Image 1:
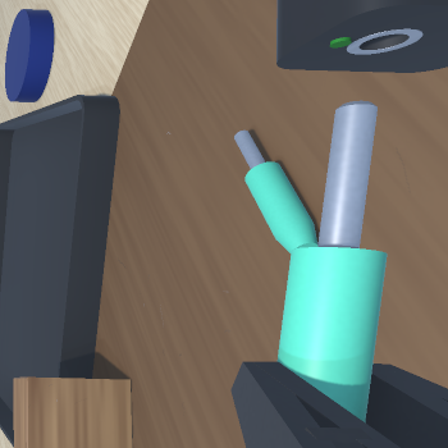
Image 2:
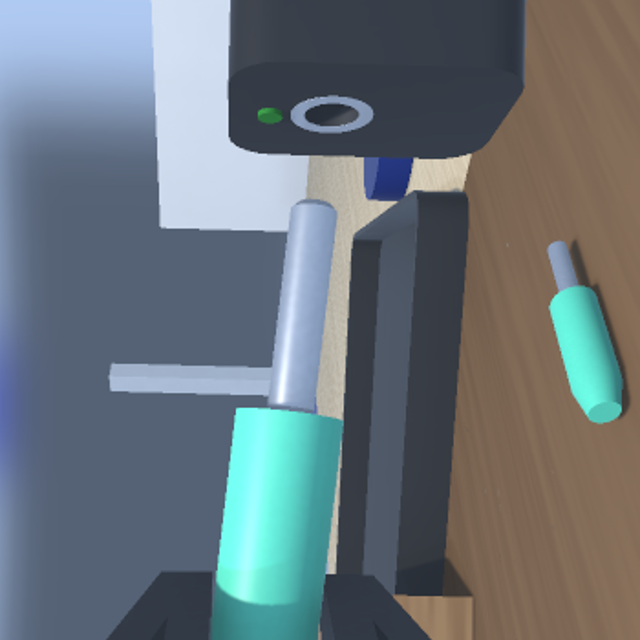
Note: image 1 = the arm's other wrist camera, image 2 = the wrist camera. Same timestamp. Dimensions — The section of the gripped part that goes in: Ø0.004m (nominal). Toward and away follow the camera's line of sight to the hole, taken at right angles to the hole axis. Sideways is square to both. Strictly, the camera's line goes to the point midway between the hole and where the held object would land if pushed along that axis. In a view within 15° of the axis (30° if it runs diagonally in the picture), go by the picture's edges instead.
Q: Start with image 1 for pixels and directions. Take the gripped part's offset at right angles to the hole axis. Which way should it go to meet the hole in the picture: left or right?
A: Right
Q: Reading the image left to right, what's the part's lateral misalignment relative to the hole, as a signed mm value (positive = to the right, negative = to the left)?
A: -2.4 mm
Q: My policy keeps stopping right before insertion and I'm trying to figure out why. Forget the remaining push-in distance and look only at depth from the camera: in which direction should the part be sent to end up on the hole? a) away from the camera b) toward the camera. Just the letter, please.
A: b
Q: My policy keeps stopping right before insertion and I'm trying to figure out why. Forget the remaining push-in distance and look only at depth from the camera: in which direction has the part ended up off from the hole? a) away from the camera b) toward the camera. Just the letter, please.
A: a
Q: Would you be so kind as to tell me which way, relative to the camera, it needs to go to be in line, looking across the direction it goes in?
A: Toward the camera
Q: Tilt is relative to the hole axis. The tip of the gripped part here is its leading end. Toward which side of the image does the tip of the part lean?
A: Right
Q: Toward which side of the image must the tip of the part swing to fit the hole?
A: Left
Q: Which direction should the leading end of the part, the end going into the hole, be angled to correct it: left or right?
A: left
